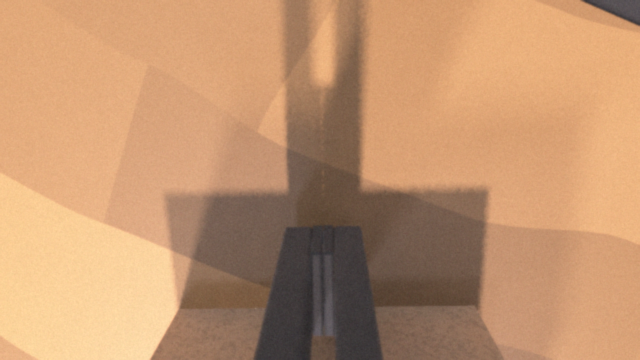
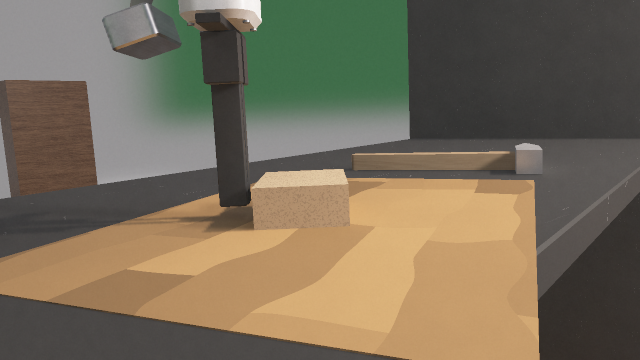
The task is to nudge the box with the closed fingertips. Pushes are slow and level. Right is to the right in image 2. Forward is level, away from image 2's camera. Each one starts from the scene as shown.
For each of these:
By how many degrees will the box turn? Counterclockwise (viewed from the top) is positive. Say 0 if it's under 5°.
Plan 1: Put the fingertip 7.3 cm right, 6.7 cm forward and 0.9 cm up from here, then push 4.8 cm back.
-13
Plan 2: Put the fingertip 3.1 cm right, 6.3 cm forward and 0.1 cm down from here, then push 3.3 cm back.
6
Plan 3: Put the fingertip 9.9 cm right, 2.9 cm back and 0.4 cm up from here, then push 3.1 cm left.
-19
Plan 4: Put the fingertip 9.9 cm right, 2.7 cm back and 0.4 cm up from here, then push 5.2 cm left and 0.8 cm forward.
-30
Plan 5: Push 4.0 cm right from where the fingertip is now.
0
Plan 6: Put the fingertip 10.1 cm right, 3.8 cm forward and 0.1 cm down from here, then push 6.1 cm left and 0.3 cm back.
44
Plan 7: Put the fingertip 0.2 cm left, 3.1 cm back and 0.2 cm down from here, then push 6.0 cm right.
42
